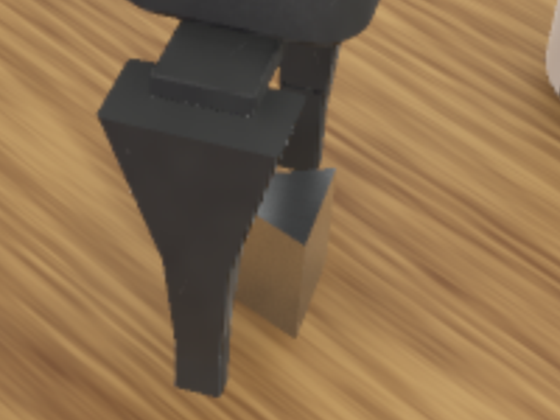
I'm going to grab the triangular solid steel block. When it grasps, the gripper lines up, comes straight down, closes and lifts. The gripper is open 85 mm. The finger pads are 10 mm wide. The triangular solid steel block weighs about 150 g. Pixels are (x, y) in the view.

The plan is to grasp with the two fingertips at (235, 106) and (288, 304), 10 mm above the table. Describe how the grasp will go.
A finger hits the triangular solid steel block on the way in.
